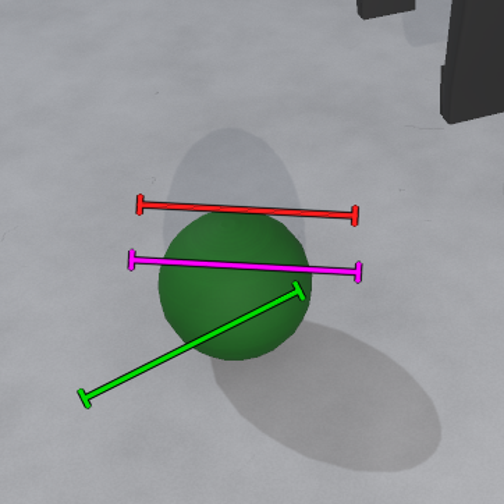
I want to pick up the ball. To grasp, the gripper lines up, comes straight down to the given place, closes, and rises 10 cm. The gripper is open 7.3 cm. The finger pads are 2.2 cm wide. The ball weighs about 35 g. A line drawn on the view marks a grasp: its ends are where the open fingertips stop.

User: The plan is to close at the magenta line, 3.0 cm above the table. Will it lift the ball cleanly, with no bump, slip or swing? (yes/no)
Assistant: yes
